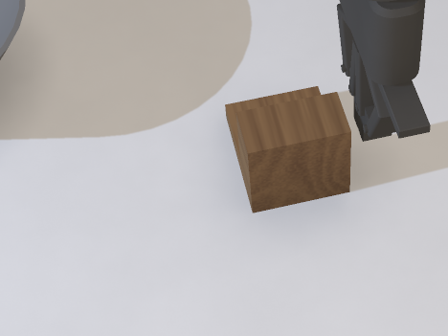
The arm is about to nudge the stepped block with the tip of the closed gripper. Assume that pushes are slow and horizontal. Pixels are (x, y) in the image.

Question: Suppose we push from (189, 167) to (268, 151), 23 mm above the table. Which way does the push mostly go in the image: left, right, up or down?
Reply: right

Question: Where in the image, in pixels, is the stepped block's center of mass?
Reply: (290, 146)

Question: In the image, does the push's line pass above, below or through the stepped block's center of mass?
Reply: Through it

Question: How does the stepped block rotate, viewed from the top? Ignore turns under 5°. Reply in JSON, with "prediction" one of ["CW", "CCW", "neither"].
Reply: {"prediction": "neither"}
